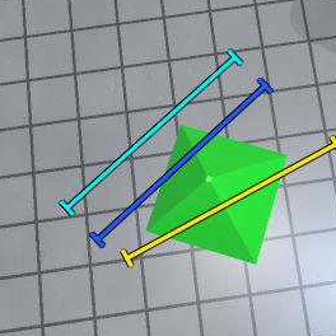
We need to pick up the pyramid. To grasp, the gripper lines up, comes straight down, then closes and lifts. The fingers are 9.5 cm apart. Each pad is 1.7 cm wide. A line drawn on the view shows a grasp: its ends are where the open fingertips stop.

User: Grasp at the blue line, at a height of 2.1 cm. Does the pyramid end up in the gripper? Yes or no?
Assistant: No
